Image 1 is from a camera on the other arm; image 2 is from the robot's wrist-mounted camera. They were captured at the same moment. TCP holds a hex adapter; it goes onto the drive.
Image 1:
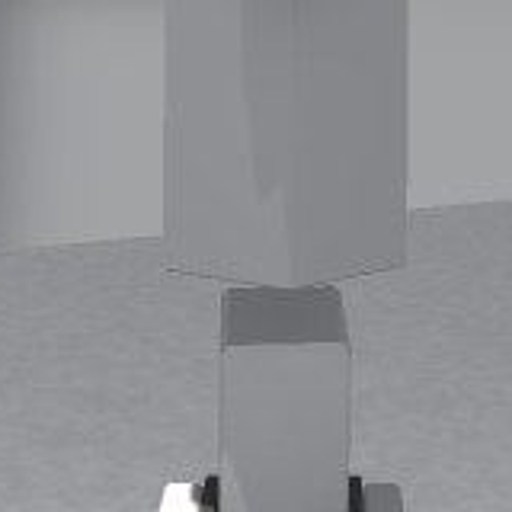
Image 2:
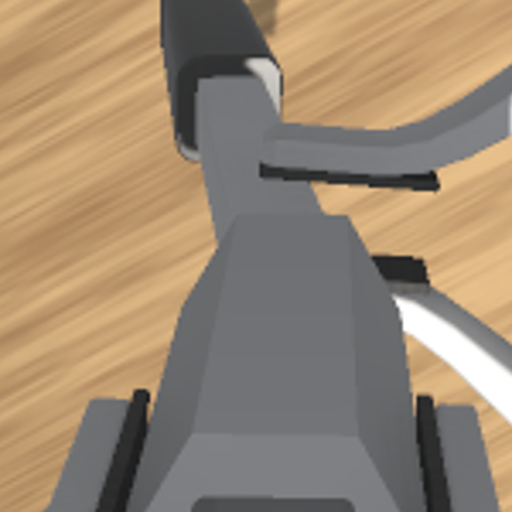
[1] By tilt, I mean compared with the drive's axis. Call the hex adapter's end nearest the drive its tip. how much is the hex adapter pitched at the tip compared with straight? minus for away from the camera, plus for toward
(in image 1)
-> +10.0°
